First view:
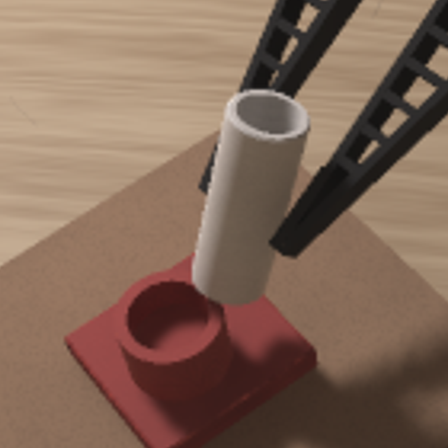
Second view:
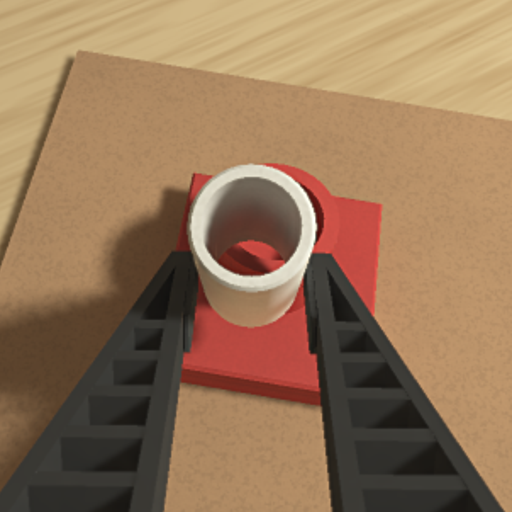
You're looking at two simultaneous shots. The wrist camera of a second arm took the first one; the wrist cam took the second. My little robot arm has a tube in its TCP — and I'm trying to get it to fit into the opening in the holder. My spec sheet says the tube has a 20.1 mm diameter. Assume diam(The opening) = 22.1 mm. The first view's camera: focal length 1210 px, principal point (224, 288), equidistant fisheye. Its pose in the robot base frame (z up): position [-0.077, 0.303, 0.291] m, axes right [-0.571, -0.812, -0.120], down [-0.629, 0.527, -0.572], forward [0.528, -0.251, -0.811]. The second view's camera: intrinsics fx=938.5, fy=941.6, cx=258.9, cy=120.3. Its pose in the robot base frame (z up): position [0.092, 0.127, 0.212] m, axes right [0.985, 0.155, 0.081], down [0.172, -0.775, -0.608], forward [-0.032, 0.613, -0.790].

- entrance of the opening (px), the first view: (168, 315)
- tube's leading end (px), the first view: (229, 277)
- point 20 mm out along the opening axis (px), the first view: (155, 270)
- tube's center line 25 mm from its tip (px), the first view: (247, 205)
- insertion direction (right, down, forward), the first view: [0.12, 0.57, 0.81]
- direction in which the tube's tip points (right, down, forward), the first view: [-0.17, 0.71, 0.68]
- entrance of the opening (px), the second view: (275, 216)
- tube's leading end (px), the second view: (250, 278)
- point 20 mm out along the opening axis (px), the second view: (284, 165)
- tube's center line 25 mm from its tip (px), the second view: (251, 257)
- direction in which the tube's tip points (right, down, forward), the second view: [-0.01, 0.31, 0.95]
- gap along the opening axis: 3.6 mm
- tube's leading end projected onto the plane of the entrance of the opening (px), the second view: (249, 286)
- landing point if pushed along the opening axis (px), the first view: (231, 285)
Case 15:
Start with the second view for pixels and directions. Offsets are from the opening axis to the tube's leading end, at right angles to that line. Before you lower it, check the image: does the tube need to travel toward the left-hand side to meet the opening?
No
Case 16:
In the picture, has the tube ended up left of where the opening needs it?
Yes
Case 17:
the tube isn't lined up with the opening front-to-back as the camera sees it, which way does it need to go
back, away from the camera
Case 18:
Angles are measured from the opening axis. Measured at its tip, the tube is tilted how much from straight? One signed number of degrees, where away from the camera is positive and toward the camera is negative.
+20°
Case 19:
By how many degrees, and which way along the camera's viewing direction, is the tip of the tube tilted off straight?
20° away from the camera
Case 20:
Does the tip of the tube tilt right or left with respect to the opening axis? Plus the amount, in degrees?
1 degree right
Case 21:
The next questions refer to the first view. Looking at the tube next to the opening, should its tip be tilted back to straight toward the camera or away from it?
Its tip should be tilted back away from the camera.
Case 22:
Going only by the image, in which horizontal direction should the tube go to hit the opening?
Leftward
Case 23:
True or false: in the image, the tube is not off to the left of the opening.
True
